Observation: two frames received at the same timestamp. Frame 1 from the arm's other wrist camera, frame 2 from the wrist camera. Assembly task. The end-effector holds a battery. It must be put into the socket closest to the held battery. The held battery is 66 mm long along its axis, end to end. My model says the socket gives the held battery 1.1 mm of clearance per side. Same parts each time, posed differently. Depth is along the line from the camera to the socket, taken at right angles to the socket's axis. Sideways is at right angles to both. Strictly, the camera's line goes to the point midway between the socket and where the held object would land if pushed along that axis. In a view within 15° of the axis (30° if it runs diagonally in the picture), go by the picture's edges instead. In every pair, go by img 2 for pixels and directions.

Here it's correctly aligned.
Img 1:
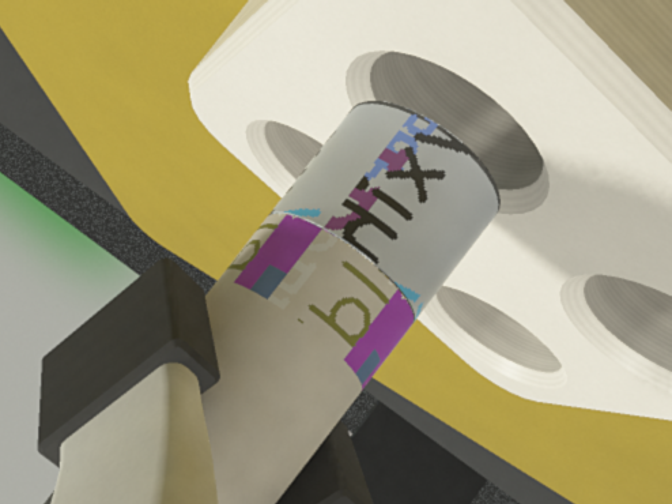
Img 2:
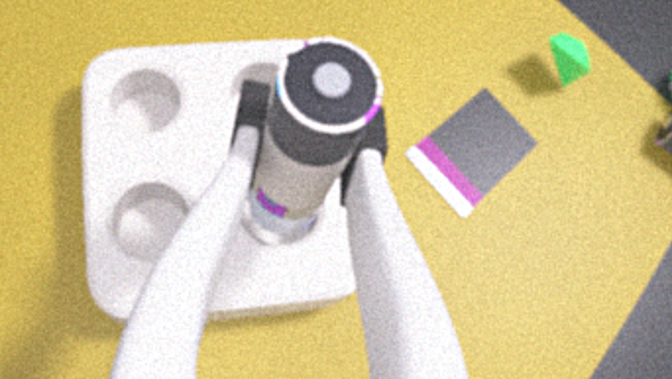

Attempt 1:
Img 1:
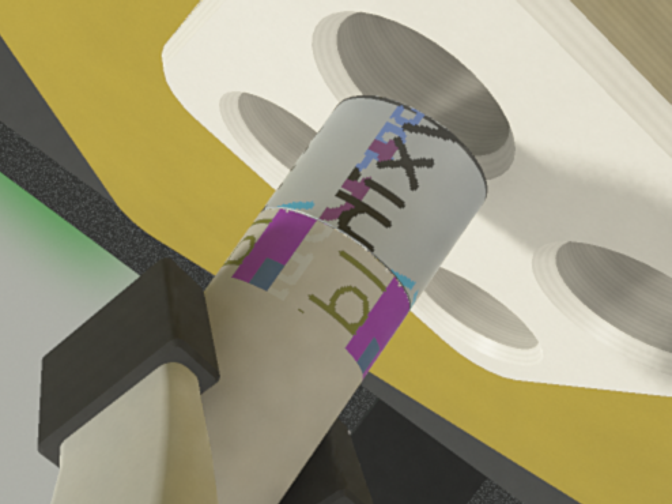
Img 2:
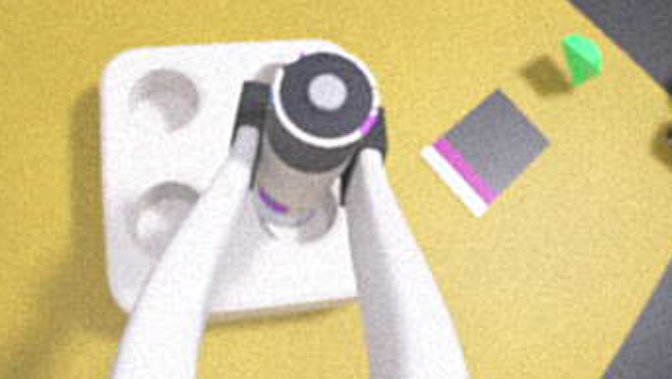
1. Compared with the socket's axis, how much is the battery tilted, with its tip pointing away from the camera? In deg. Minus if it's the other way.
3.9

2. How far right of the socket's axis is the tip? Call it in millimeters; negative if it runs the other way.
-4.6

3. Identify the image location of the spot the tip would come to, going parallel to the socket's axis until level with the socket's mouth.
[284, 198]

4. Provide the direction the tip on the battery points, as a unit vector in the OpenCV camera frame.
[-0.18, 0.33, 0.93]

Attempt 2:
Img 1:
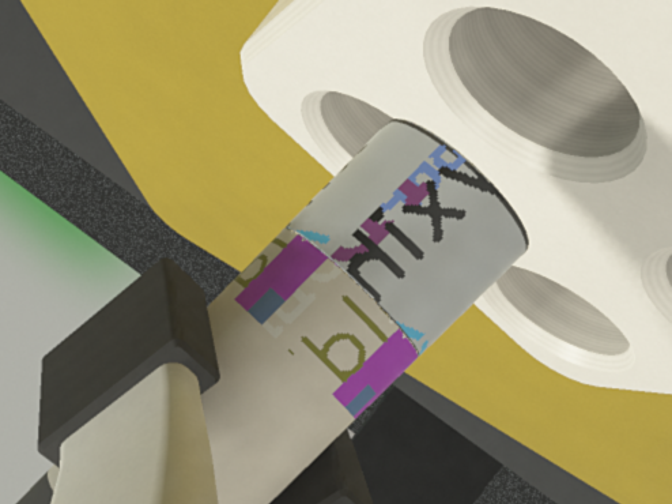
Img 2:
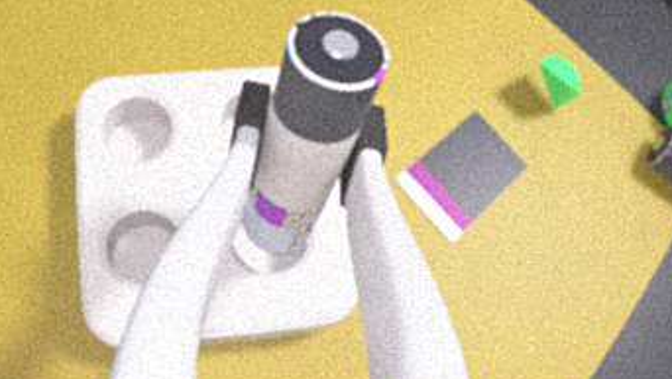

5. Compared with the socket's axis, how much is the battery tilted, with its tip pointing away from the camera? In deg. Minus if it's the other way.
-11.7

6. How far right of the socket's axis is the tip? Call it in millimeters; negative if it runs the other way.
0.4

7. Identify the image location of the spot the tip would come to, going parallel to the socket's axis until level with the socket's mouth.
[273, 234]

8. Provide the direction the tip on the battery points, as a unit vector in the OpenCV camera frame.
[-0.24, 0.56, 0.79]

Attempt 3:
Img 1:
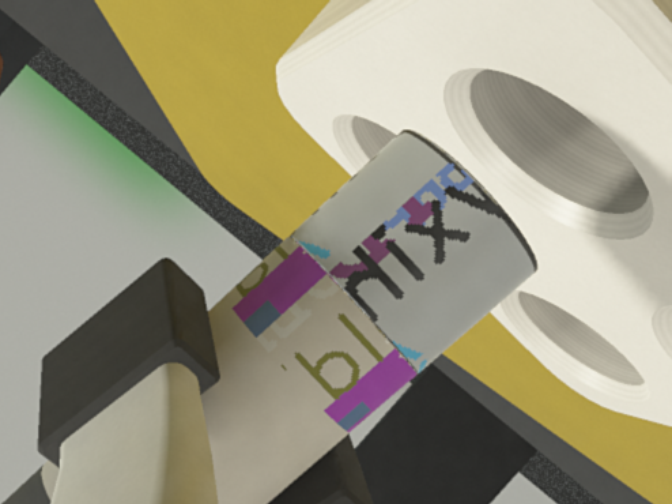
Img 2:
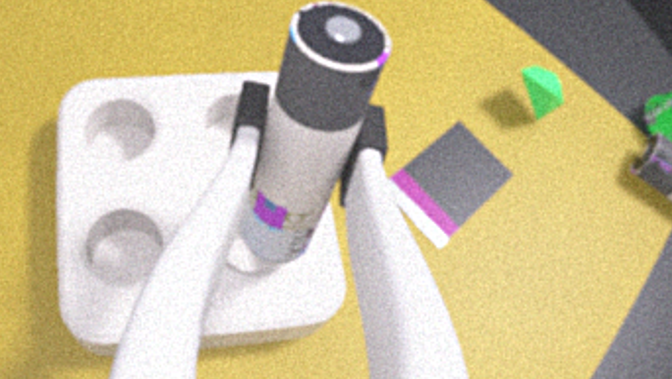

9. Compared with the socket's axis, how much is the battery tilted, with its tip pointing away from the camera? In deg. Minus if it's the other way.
-11.6

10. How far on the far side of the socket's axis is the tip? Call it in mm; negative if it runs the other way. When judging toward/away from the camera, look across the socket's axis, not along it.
-1.7

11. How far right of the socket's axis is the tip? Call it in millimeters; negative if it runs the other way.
5.3

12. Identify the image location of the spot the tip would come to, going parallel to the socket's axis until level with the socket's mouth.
[272, 244]

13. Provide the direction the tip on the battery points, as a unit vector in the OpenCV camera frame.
[-0.24, 0.64, 0.73]

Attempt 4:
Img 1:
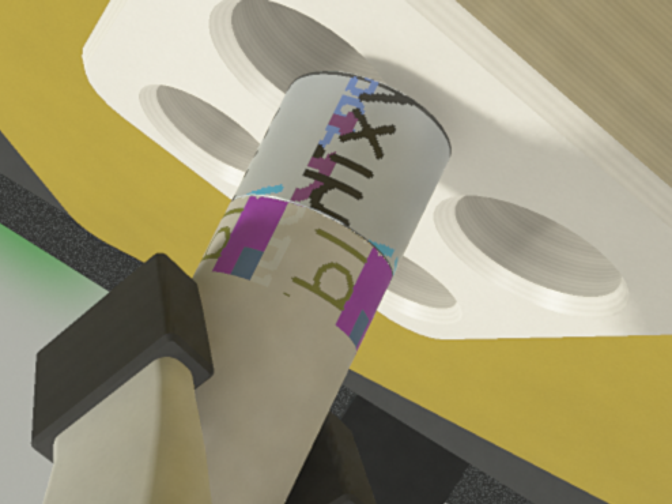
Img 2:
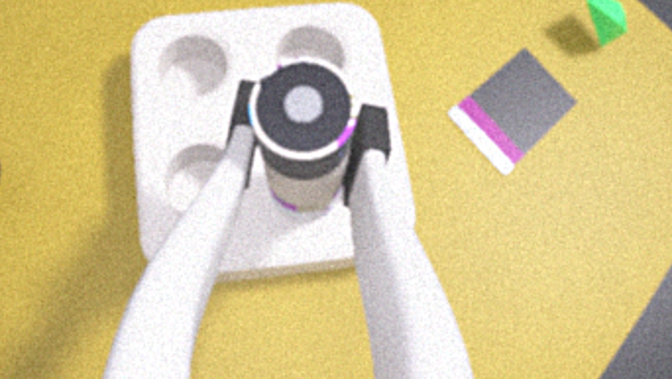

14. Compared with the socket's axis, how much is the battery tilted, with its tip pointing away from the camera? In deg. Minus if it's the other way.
5.8

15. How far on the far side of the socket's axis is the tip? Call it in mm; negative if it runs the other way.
-9.5

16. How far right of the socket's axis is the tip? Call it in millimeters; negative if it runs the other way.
-3.6

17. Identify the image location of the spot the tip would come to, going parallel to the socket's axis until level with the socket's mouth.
[304, 191]

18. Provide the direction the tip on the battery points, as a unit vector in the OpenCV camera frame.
[-0.04, 0.27, 0.96]
